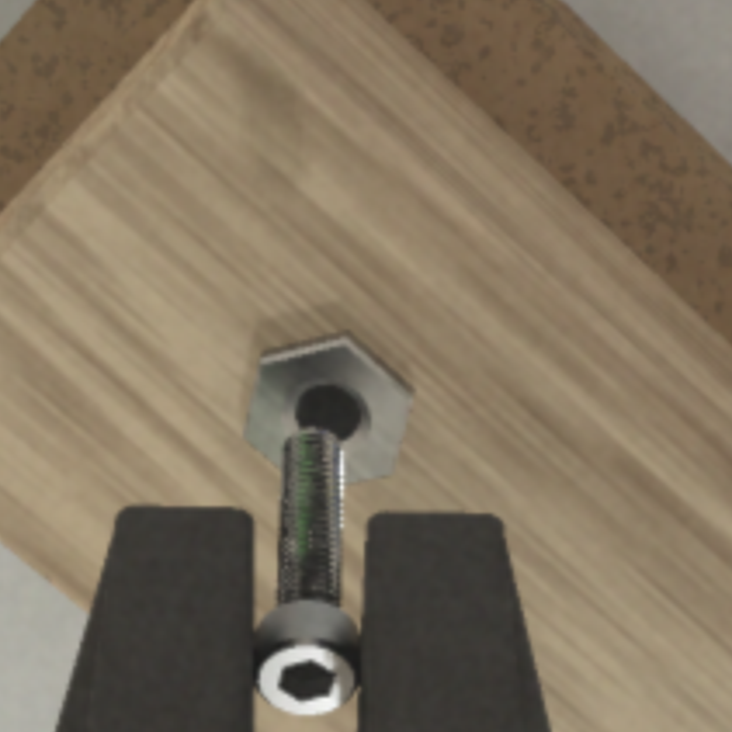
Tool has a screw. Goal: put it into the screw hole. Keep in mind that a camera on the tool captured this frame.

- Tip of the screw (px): [312, 450]
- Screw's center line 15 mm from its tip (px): [309, 573]
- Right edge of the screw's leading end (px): [341, 455]
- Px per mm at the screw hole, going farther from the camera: 10.2
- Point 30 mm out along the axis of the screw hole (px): [275, 599]
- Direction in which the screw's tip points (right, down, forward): [-0.01, -0.60, 0.80]
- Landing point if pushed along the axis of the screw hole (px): [328, 393]

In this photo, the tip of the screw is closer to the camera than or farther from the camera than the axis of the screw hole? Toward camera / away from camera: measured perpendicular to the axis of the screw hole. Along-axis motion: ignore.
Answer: Closer

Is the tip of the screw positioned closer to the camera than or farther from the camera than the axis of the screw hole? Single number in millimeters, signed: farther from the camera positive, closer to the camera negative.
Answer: -2.5

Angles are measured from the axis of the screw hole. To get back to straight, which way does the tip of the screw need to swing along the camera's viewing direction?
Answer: Away from the camera

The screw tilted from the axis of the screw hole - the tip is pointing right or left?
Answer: Left

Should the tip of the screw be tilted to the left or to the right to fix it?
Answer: The tip should be tilted to the right.
